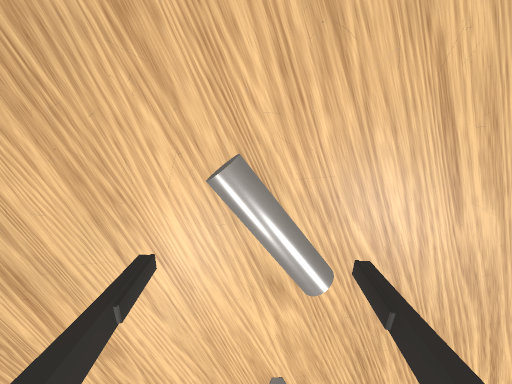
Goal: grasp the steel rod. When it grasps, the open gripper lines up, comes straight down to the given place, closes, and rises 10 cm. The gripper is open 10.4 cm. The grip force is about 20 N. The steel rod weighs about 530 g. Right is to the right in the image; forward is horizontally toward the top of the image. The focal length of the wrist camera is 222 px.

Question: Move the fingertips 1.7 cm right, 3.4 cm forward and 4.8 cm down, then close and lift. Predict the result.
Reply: It swings in the fingers, since they grip too far from its center of mass.
